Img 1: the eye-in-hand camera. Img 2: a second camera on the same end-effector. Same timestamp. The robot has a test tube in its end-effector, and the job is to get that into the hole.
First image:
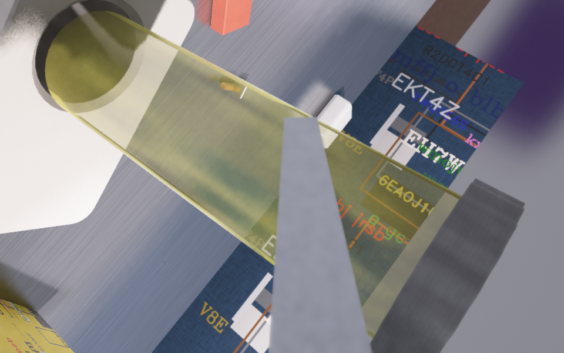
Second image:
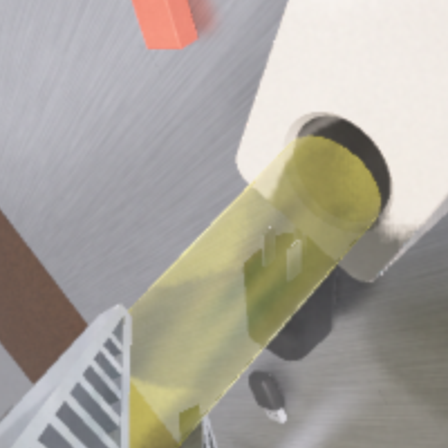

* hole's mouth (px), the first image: (95, 58)
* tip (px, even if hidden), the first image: (98, 65)
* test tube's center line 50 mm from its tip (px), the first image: (237, 153)
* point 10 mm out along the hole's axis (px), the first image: (119, 76)
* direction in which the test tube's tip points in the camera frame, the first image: [-0.78, -0.48, 0.40]
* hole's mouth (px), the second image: (334, 175)
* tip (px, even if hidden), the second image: (331, 182)
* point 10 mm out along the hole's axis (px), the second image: (309, 196)
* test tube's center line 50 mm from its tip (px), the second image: (204, 321)
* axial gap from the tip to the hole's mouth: 3.1 mm
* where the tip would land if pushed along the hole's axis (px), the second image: (339, 176)
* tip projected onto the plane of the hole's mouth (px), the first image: (90, 59)
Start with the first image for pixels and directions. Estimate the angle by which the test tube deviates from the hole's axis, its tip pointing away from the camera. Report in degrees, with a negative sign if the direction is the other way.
7
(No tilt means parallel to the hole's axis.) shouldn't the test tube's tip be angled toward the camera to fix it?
yes
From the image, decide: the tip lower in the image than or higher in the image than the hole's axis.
lower
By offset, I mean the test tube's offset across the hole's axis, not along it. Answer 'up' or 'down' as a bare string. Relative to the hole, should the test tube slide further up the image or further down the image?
up
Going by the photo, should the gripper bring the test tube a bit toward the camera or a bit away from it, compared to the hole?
A bit away from the camera, 0.8 mm.
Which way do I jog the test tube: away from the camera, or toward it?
away
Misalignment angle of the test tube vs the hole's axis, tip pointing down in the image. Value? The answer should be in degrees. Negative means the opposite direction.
4
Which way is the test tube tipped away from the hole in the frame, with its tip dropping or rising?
dropping
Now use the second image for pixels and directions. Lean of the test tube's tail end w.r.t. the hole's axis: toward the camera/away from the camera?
away
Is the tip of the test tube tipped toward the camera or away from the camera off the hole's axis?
toward
